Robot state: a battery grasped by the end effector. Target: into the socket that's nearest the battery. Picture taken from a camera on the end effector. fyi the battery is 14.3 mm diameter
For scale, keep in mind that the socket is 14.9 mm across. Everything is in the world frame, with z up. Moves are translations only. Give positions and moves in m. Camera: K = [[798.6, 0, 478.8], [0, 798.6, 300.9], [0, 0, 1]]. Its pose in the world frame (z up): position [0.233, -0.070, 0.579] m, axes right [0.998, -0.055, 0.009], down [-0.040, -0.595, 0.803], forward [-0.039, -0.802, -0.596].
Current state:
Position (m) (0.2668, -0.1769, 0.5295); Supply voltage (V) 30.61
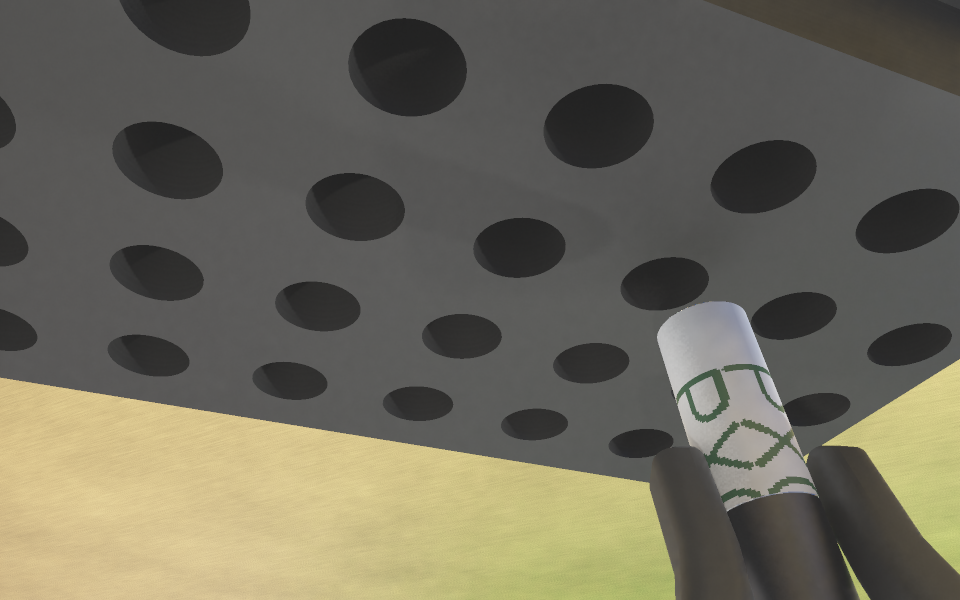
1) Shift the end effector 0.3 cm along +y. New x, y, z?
(0.2668, -0.1739, 0.5295)
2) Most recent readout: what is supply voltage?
30.61 V
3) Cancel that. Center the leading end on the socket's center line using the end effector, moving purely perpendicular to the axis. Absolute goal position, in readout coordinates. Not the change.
(0.2629, -0.1797, 0.5295)
